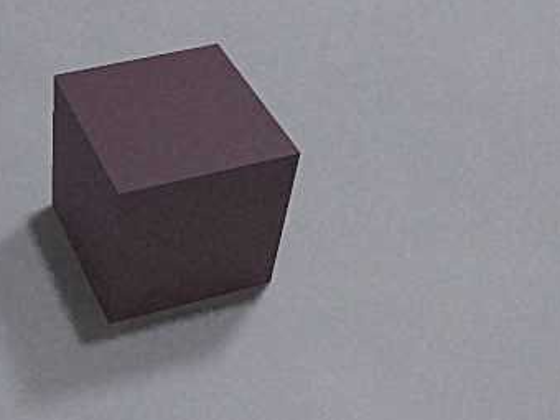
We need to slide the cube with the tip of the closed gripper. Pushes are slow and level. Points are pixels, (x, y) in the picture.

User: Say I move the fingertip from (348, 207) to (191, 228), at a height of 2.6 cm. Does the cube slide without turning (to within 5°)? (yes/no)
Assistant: no
